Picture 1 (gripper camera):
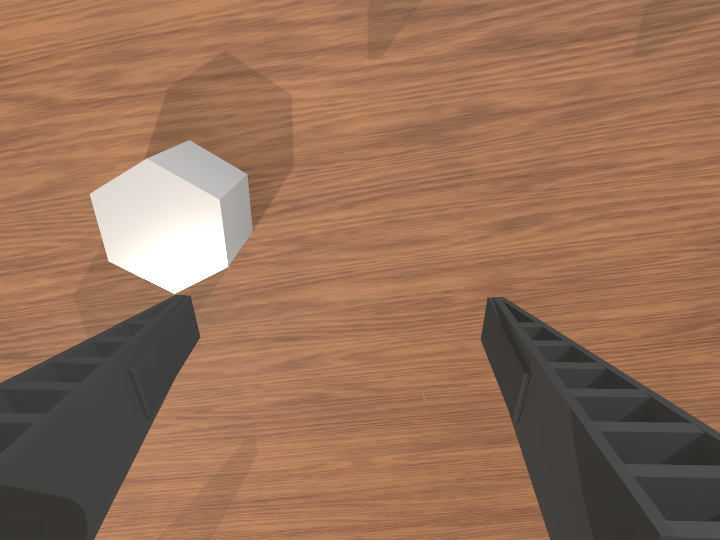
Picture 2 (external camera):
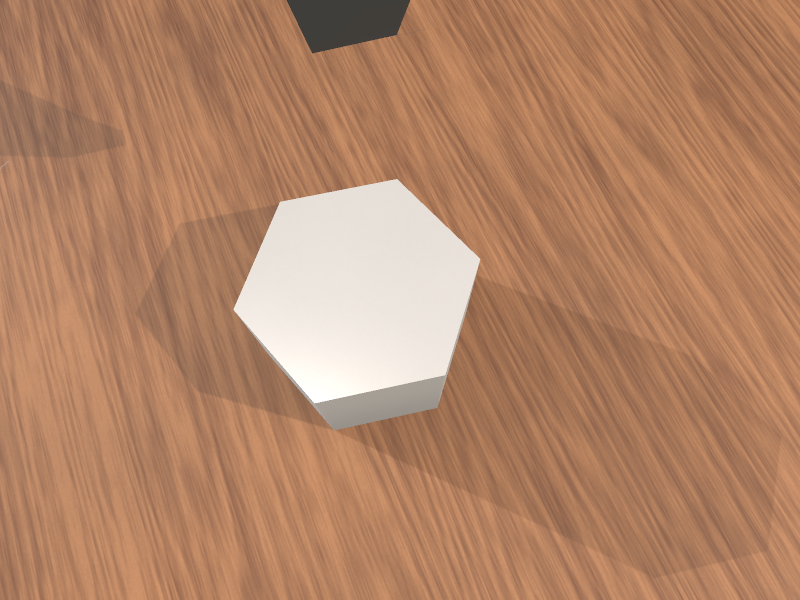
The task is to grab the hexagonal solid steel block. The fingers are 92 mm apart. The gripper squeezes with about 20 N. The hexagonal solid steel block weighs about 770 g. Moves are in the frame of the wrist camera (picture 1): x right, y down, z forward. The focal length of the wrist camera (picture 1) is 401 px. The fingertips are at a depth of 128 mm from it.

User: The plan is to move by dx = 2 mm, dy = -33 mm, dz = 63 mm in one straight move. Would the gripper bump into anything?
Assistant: Yes

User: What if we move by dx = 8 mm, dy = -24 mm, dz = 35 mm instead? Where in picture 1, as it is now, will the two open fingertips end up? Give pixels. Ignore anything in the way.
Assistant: [249, 247] and [475, 248]

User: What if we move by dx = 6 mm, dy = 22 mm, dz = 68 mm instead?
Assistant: [265, 345] and [453, 347]

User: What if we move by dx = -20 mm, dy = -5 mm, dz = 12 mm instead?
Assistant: [152, 298] and [413, 300]

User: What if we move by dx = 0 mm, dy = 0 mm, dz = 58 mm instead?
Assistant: [247, 302] and [444, 303]
